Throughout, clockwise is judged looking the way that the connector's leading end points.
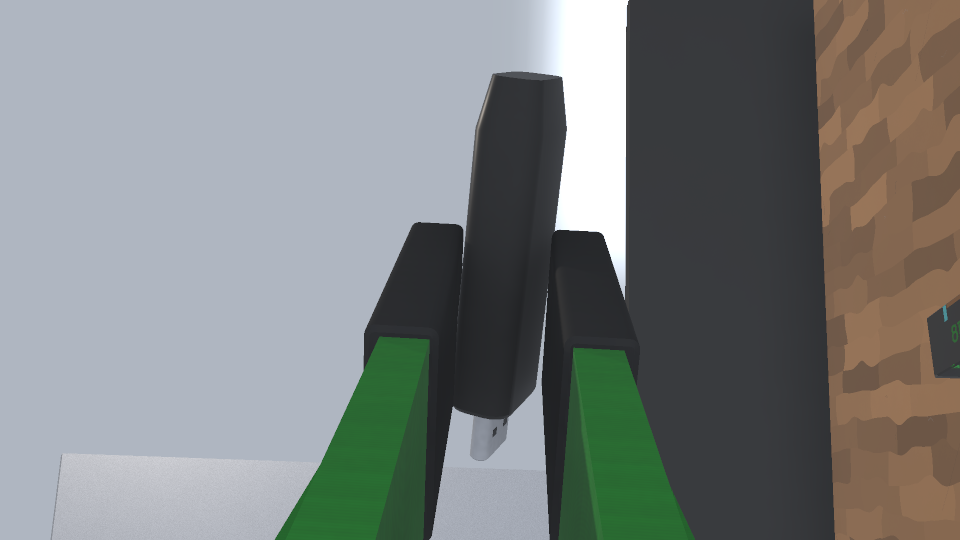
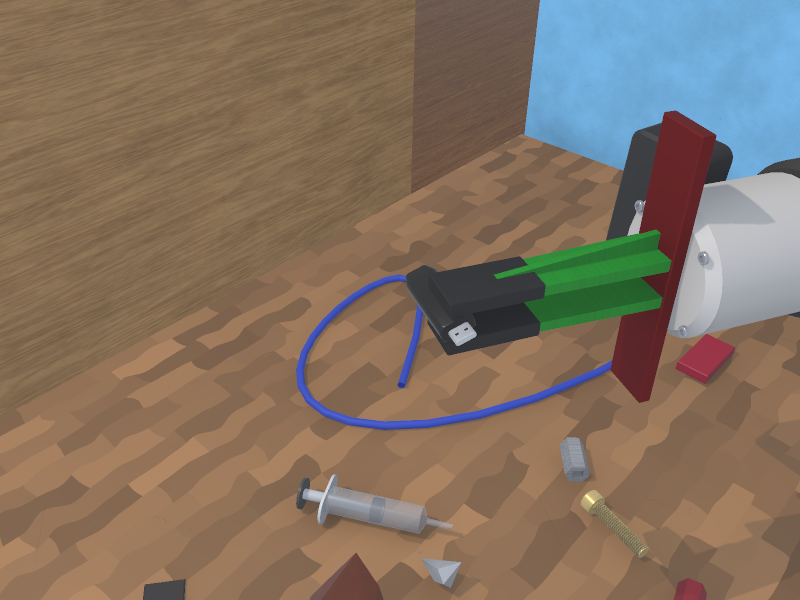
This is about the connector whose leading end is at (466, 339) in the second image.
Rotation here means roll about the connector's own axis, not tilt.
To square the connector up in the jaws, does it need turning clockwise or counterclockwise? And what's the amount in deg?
Counterclockwise, 20°
